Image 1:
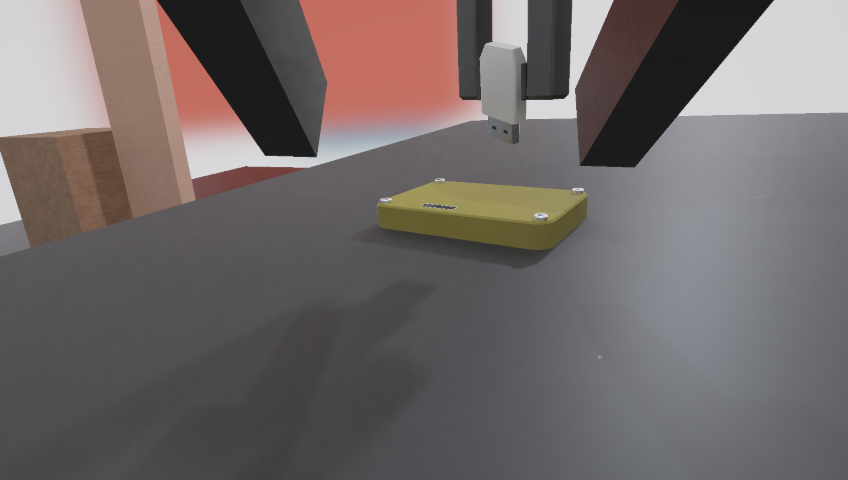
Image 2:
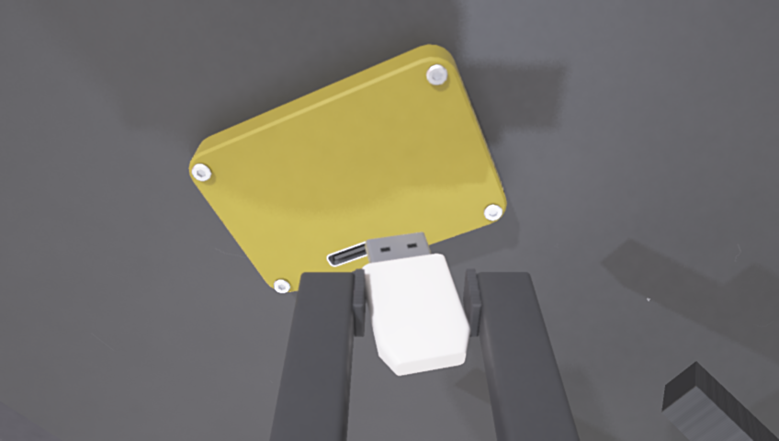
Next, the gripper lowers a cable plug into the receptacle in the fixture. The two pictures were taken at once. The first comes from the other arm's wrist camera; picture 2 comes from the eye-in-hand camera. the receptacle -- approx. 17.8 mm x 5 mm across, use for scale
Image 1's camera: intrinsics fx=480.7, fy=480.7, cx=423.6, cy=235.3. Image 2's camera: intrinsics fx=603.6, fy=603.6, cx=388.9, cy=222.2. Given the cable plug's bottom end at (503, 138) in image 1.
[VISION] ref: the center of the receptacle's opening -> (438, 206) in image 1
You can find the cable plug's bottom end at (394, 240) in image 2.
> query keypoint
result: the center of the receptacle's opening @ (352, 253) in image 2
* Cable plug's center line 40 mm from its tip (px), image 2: (430, 362)
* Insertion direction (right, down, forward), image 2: [0.00, -0.57, 0.82]
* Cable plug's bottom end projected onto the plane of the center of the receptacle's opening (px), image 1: (503, 201)

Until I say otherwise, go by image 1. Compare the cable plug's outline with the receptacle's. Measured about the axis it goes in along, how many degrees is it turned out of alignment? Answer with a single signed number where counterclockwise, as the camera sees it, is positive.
-24 degrees

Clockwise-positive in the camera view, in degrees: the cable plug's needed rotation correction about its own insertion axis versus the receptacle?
-24°
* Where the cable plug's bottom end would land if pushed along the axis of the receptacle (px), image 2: (394, 185)
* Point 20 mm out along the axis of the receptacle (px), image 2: (349, 291)

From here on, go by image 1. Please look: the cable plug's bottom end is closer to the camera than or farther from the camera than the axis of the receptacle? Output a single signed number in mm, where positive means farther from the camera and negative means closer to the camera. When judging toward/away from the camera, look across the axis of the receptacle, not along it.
5.6

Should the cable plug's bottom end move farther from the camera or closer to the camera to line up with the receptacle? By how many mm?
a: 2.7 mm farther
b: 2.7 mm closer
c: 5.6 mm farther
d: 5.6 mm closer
d

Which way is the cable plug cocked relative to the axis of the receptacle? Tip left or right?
Right
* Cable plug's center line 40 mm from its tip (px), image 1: (502, 46)
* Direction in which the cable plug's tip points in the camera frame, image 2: [-0.21, -0.71, 0.68]
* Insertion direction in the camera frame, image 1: [0.05, 0.95, 0.30]
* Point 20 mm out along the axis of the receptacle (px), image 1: (436, 164)

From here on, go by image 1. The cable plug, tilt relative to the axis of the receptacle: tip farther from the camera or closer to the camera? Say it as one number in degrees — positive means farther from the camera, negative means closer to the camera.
16

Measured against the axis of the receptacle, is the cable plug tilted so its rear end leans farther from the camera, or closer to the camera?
Closer

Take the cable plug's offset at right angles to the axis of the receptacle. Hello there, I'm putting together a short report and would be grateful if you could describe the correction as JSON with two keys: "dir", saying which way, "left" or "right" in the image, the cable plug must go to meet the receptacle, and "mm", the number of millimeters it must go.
{"dir": "left", "mm": 30.6}

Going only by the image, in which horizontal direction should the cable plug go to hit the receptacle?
Leftward
